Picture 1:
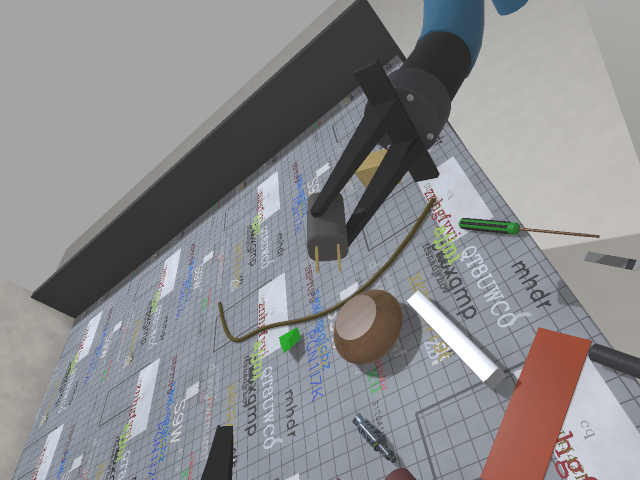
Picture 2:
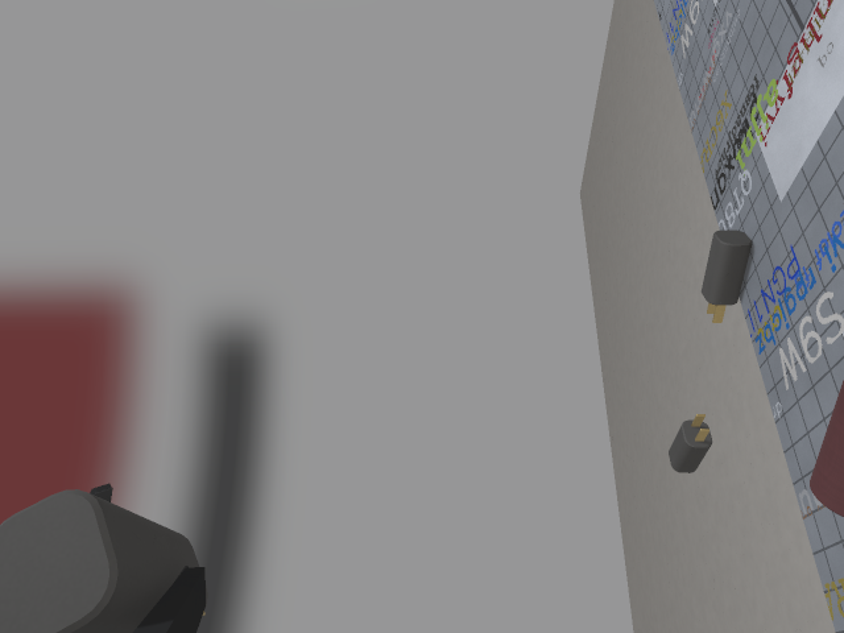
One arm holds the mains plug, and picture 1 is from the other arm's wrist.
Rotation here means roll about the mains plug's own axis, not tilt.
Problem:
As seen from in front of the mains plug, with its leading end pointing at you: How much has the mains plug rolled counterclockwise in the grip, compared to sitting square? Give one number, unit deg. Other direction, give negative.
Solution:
-26
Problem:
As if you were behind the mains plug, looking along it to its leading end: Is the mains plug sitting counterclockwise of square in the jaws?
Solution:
yes
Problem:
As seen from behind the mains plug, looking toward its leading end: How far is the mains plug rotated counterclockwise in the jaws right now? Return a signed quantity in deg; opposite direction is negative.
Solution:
26
